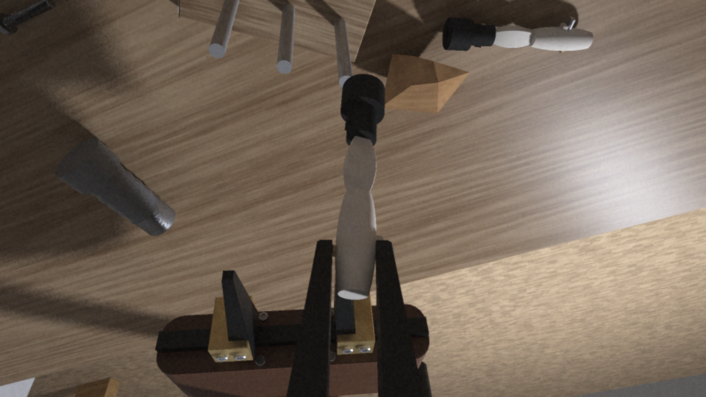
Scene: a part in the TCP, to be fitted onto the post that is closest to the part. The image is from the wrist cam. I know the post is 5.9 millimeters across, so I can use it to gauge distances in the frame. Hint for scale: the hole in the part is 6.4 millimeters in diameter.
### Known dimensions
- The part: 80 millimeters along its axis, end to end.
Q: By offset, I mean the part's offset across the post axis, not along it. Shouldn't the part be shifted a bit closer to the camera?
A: No
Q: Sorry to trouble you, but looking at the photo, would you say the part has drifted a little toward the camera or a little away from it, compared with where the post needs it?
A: toward
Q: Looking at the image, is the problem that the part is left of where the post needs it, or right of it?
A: It's right of it.
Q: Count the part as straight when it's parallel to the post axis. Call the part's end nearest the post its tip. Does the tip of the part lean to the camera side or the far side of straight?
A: It leans to the camera side, by 10°.
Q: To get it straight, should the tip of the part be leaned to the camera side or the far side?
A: Lean it 10° to the far side.
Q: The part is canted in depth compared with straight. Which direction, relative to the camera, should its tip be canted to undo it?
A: Away from the camera
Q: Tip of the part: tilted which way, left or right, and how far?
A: 8° to the right
